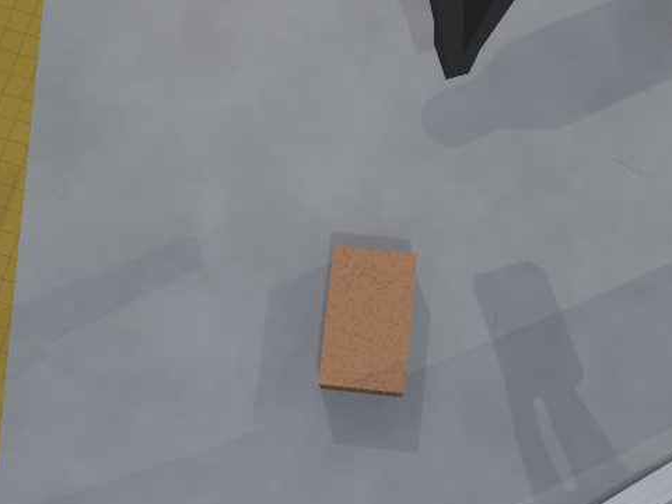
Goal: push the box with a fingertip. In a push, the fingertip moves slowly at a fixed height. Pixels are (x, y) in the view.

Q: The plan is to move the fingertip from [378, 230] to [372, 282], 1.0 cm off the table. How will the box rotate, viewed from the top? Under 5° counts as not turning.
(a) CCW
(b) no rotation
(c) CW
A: b

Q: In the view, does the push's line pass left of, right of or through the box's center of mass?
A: Through it

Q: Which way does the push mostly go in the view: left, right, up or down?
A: down
